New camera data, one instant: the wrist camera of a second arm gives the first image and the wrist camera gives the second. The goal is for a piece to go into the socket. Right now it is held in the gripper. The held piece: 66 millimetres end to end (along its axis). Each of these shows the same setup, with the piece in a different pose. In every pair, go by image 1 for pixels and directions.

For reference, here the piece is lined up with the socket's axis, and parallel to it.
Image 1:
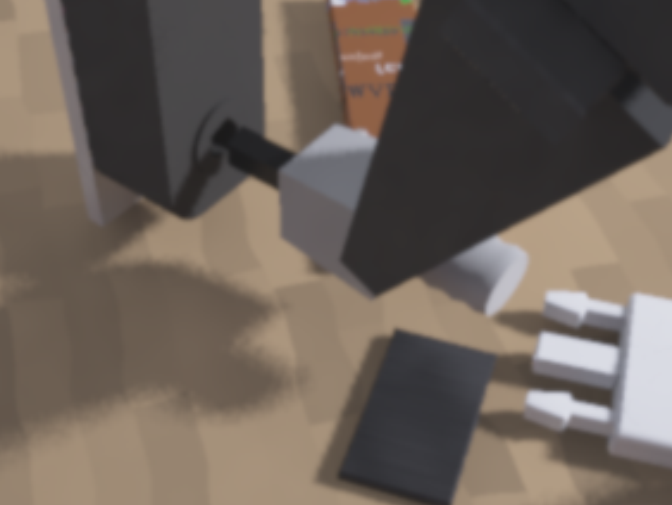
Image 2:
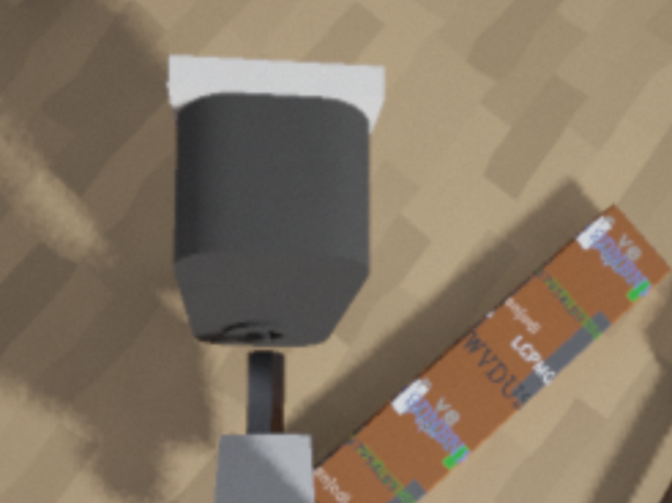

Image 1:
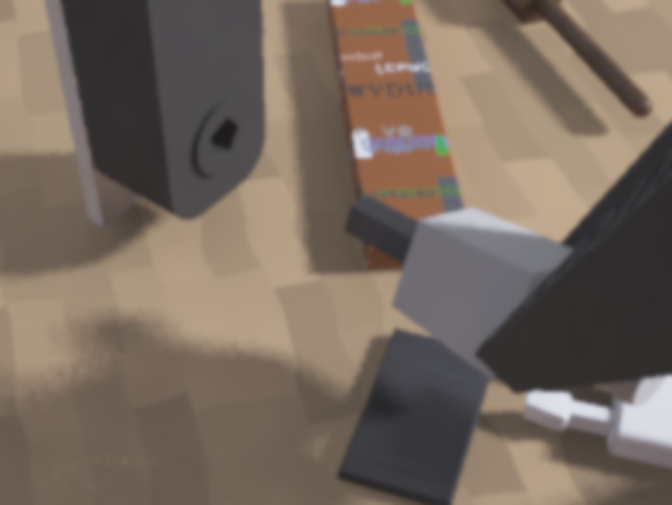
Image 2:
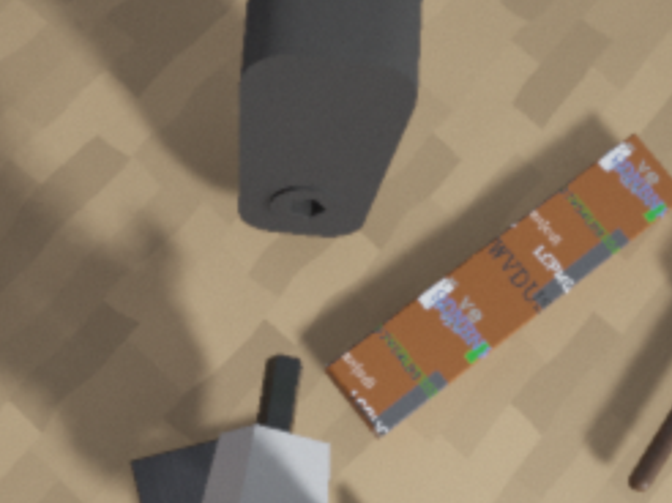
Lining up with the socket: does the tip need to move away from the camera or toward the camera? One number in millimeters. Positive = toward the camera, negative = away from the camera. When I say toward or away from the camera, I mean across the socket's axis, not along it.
-1.8

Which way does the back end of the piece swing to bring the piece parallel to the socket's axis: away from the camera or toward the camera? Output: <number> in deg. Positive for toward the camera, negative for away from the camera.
-6
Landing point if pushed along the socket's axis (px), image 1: (217, 142)

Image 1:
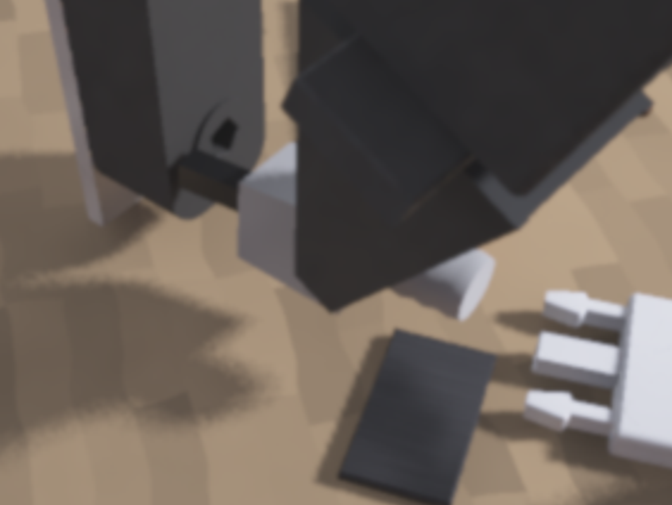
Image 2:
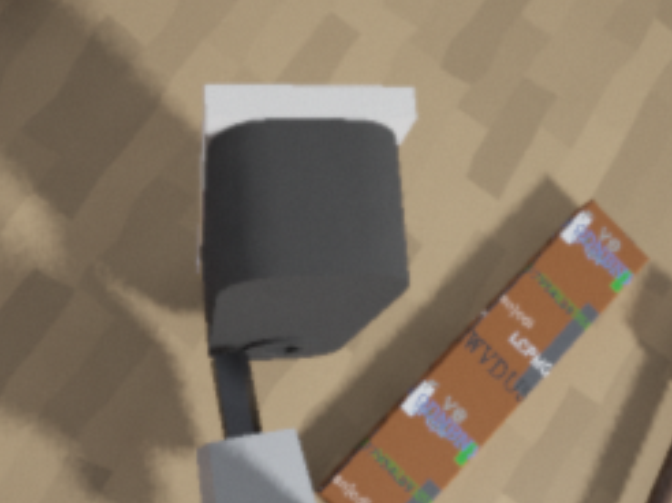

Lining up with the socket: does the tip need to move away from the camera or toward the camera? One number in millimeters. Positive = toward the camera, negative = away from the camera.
-8.1

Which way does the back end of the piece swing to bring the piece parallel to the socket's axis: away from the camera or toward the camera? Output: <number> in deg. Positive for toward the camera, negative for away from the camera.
4
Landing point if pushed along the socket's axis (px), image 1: (186, 166)

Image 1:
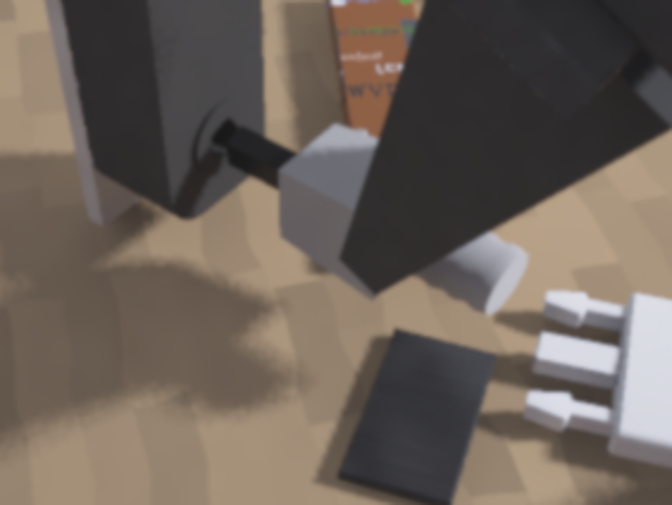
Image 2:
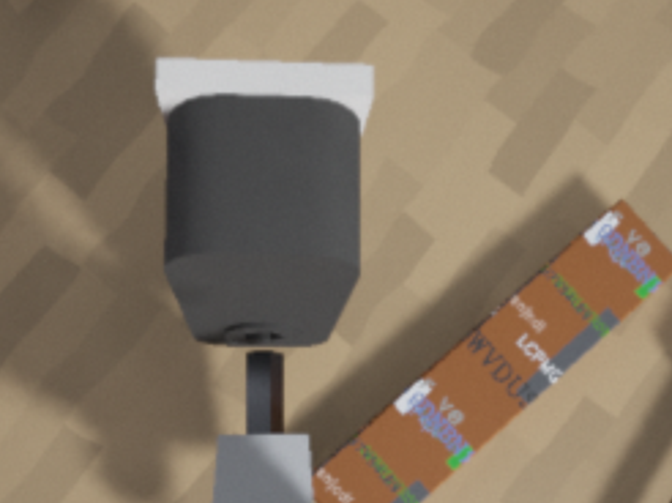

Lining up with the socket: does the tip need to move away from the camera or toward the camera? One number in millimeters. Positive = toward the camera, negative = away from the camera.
0.0

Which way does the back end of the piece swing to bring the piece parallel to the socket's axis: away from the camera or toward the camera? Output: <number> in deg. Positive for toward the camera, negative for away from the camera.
0
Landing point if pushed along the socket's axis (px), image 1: (224, 137)
